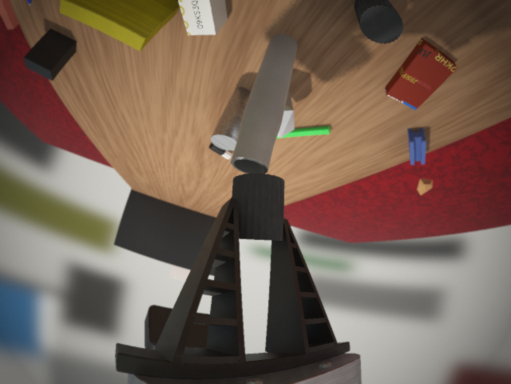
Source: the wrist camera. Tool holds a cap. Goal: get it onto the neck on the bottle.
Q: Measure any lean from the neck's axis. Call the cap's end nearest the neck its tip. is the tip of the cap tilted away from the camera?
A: no

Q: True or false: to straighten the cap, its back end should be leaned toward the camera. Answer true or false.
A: true

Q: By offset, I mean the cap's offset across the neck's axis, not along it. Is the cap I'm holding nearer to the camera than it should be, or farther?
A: It's farther than it should be.

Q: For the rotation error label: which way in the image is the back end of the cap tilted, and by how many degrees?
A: Right, 11°

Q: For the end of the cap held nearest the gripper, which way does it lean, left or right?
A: right

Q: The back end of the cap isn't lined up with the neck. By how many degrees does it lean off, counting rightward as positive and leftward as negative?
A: +11°

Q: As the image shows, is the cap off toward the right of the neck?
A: Yes

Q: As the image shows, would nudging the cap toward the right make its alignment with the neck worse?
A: Yes
